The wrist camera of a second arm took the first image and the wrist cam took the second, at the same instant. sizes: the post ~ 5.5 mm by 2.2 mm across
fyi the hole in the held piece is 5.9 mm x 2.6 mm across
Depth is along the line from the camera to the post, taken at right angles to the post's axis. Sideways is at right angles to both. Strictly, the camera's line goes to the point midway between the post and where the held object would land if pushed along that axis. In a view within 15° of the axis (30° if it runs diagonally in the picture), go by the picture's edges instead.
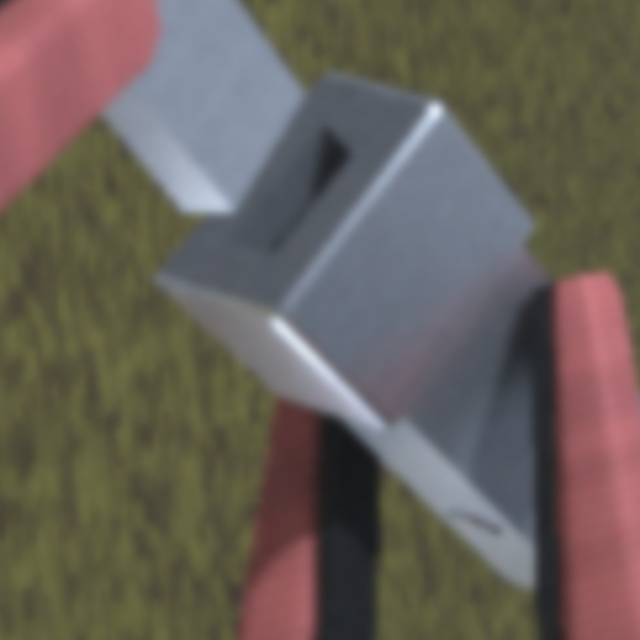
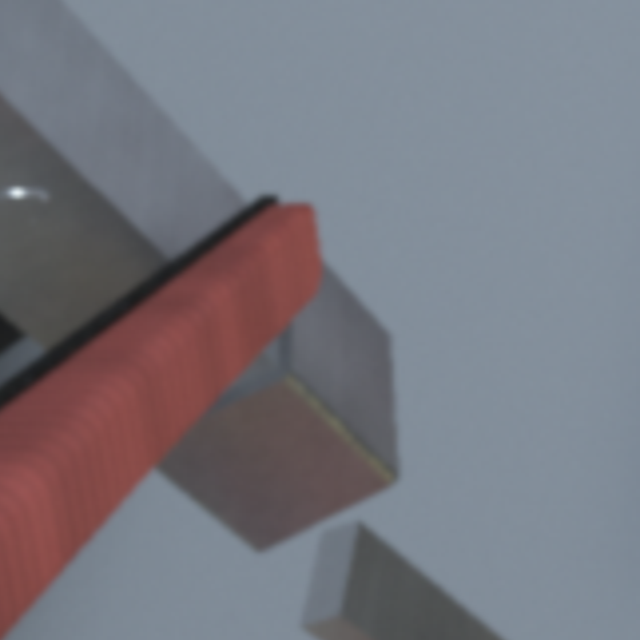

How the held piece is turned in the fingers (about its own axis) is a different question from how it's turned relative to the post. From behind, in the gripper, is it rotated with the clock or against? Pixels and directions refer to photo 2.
against
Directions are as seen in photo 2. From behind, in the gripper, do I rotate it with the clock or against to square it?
with
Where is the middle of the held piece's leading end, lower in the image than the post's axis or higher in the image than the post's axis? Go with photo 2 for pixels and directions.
higher
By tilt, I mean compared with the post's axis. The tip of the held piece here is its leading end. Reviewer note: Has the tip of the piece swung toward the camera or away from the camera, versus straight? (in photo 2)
The tip has swung 2° toward the camera.
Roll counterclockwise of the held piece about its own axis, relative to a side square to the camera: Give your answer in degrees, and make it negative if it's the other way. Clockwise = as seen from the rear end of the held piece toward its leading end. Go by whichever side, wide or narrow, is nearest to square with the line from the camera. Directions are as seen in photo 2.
-28
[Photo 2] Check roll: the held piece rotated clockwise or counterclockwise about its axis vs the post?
counterclockwise
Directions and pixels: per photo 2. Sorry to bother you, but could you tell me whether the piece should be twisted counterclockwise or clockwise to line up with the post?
Clockwise
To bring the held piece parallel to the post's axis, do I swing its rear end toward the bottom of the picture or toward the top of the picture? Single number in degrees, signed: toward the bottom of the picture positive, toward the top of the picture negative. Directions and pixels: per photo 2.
+1
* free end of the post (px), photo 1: [246, 152]
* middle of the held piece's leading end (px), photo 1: [300, 187]
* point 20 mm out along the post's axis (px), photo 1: [411, 364]
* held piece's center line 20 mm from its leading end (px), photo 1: [460, 361]
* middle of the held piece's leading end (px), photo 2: [328, 438]
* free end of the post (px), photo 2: [330, 572]
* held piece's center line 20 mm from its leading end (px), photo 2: [140, 258]
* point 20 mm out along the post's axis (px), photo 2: [149, 435]
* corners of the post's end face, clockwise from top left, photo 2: [321, 531], [359, 520], [339, 615], [299, 627]
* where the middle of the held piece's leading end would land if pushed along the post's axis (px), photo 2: [397, 499]
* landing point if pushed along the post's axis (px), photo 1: [220, 81]
